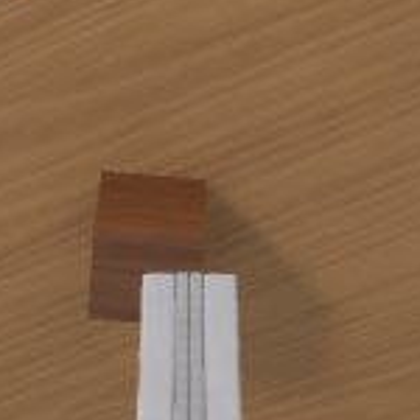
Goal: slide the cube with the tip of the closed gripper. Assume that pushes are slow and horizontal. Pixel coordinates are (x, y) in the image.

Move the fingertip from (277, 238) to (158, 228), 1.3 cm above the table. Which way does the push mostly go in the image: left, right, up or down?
left

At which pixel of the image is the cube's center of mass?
(147, 247)

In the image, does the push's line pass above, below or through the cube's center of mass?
Above it

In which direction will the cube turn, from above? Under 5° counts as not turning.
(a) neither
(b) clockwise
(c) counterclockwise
c
